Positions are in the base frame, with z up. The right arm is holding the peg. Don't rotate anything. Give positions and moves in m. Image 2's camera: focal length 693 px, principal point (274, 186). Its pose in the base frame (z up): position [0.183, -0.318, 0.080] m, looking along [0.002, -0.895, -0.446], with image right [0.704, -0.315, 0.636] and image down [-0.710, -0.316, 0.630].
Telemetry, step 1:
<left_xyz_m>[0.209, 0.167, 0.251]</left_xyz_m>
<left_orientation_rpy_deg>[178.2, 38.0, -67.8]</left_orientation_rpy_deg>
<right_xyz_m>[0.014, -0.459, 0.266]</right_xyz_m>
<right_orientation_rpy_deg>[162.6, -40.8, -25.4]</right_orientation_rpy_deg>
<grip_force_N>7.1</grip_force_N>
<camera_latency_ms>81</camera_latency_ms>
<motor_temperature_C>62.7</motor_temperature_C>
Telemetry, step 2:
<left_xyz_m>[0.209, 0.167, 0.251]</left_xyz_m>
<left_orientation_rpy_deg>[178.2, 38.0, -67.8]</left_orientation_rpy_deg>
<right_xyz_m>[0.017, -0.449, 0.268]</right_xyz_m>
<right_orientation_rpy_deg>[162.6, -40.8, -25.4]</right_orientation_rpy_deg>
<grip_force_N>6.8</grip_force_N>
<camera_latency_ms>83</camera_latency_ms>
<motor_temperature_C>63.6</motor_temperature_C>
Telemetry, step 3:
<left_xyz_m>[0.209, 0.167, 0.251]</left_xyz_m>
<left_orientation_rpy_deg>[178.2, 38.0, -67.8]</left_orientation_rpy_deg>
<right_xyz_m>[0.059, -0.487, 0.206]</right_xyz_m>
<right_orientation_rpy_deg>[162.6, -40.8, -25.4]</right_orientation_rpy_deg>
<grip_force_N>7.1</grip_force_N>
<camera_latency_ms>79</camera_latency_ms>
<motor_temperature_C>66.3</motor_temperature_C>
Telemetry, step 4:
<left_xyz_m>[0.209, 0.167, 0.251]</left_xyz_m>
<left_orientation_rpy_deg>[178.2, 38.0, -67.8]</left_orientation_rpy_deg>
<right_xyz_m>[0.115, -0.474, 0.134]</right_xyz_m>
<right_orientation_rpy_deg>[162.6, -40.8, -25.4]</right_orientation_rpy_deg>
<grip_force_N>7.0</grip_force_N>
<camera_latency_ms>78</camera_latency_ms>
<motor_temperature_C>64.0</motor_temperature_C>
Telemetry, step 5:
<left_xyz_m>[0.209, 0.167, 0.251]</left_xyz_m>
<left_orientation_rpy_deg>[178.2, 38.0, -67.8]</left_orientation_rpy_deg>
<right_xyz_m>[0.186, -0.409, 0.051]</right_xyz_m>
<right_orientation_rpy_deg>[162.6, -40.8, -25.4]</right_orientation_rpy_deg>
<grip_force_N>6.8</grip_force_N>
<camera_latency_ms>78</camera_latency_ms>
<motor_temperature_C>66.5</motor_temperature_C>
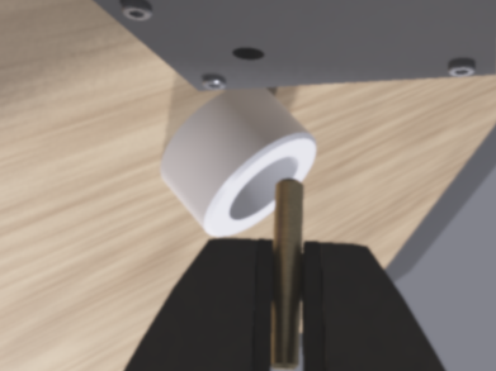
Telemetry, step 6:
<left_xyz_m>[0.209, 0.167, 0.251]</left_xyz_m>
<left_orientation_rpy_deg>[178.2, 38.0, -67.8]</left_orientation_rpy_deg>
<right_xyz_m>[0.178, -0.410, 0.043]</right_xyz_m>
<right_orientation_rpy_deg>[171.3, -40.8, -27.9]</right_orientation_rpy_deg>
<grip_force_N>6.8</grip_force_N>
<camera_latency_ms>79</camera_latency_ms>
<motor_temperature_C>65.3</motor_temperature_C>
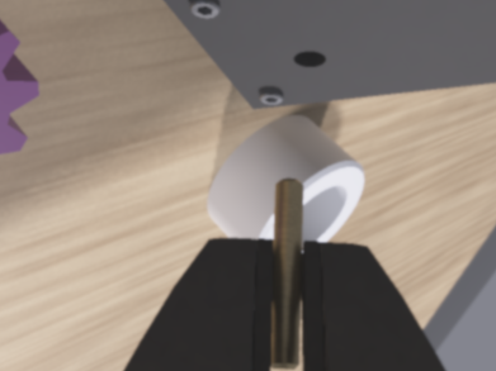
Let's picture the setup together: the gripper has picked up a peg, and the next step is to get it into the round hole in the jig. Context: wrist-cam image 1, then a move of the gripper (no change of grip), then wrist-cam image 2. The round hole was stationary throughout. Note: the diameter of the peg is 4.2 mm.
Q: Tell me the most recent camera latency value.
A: 79 ms
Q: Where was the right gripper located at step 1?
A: [0.014, -0.459, 0.266]
